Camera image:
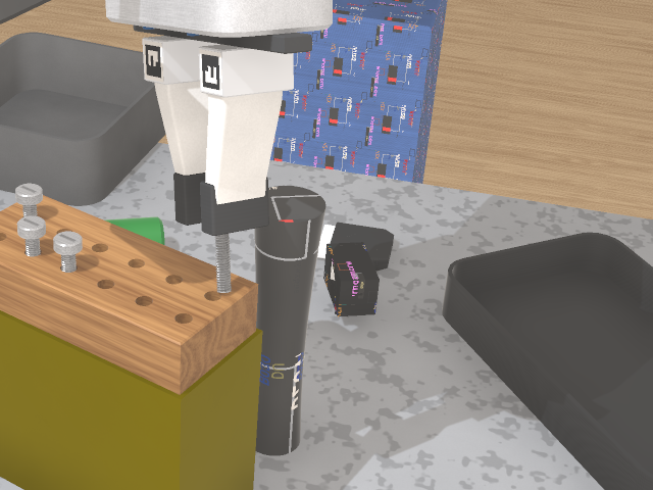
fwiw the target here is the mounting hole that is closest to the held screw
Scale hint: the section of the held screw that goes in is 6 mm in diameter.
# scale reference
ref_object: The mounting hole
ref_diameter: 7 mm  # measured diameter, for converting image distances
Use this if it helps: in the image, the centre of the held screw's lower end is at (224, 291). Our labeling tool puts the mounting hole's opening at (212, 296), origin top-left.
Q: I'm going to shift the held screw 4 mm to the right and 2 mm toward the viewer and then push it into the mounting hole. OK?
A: No. That move goes the wrong way. Swing the held screw's upper end 4.1° to the right and 16.8° toward the viewer, pivoting on its leading end. Shift the held screw 4 mm to the left and 2 mm toward the viewer. Then guide it straight in.
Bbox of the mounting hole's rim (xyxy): [204, 291, 221, 300]
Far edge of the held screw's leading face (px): (224, 288)
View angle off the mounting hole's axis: 55.5°
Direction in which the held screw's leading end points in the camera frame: [0.02, 0.96, 0.27]
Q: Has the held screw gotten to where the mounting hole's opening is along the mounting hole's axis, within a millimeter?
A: Yes
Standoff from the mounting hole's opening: 1 mm
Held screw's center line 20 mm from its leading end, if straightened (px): (225, 249)
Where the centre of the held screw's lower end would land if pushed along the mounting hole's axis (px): (224, 293)
